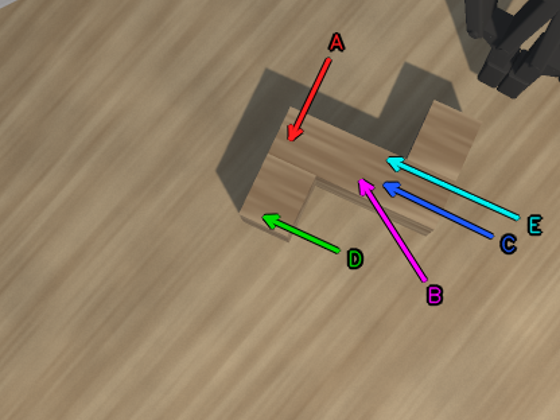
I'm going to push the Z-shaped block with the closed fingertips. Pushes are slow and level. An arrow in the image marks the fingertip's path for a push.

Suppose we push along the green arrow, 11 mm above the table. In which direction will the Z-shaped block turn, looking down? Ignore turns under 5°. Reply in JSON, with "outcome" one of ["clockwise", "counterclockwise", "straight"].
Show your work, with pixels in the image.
The push goes from (337, 250) to (265, 217).
In the image, it goes mostly left.
The center of mass is at (359, 173).
The push's line passes below the center of mass.
Pushing left, below the center of mass, turns it clockwise.
Answer: {"outcome": "clockwise"}
